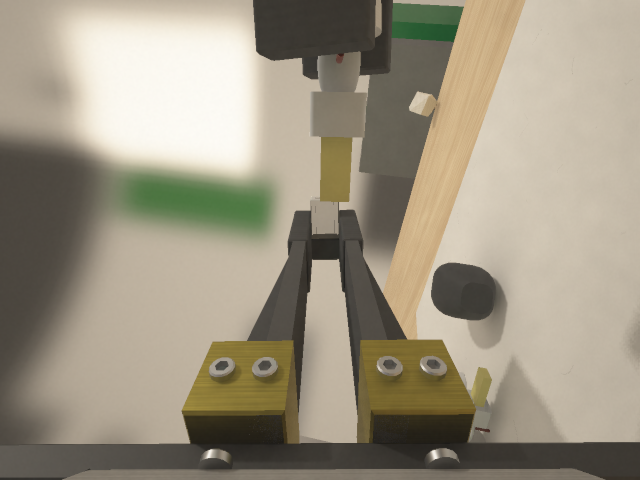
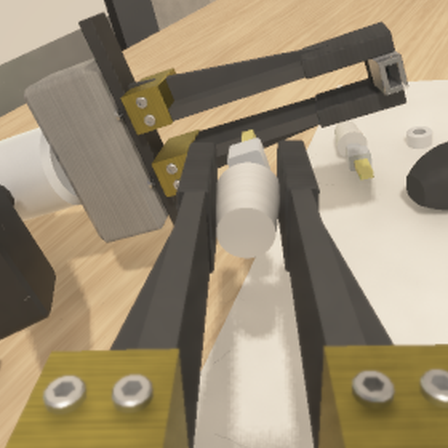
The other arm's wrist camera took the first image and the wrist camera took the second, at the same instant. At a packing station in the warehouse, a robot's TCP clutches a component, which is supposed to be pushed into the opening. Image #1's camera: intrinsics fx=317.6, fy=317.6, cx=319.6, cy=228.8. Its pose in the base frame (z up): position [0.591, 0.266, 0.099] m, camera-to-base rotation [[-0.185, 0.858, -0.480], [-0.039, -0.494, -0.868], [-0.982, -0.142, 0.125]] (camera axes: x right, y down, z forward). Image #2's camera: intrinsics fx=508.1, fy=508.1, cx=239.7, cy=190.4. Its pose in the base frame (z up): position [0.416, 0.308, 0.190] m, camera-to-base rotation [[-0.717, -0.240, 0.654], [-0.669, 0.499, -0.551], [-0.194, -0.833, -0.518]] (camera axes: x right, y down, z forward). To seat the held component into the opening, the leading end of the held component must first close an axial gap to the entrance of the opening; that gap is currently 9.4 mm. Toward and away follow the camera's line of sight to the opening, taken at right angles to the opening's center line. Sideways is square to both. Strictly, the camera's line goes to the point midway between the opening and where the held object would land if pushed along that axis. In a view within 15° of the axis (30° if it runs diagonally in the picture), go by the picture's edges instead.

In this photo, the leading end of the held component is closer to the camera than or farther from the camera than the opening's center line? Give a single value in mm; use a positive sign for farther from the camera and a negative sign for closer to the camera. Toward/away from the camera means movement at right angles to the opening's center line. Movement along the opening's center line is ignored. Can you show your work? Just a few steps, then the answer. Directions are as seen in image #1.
Image #1: tip at [334, 200], opening at [324, 197]
Image #2: tip at [251, 140], opening at [393, 75]
Let g be the gap along the axis, d the offset away from image #1's camera, and s the offset to the right in image #1
s ≈ 3.4 mm
In image #1 it looks -0.7 mm out along the axis: 0.98 g + 0.18 d = -0.7
In image #2 it looks 48.4 mm across the axis (down is positive): -0.82 d + 0.58 s = 48.4
Solving: g = 9.7 mm, d = -56.6 mm
So: -56.6
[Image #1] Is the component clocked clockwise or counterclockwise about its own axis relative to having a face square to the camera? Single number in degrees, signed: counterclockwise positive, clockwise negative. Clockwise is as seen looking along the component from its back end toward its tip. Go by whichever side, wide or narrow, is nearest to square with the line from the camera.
2
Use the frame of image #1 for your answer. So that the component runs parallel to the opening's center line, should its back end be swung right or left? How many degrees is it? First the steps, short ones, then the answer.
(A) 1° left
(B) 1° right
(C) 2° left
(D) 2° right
Tip at [334, 200]
30 mm back along its center line: [338, 84]
If it were straight, that would be at [333, 84]
The difference has a component of 4.6 px right
At about 3.93 px/mm, that's 4.6 / 3.93 = 1.2 mm
Its back end leans asin(1.2 / 30) = 2° that way, so its tip points left
So: C
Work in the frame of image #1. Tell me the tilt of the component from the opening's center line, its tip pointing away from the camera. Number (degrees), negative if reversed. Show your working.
If it were straight, the component would be seen about 79° from end-on
It's seen about 77° from end-on
Its back end leans 79 - 77 = 2° closer to the camera, so its tip points farther from the camera
So: 2
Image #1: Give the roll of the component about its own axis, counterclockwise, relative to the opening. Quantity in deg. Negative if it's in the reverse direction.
-1
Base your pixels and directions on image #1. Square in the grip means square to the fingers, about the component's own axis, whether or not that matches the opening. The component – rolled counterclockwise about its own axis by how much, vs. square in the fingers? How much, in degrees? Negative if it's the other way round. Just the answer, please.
18
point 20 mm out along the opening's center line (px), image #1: [323, 153]
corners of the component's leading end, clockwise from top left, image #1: [320, 198], [347, 198], [348, 202], [320, 201]
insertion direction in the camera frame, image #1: [0.02, 0.96, 0.27]
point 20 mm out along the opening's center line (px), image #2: [409, 88]
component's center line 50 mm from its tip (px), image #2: [247, 207]
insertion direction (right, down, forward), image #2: [0.00, -0.42, 0.91]
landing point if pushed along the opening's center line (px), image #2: [250, 132]
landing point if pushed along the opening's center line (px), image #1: [334, 232]
